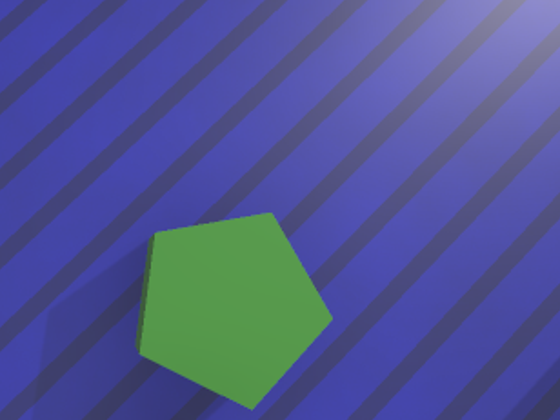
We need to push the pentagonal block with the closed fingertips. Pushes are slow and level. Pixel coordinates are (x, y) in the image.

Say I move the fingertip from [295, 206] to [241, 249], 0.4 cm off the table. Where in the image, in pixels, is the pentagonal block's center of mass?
[222, 303]

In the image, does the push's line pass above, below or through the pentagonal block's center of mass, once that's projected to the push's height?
Above it

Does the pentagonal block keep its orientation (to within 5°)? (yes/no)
no
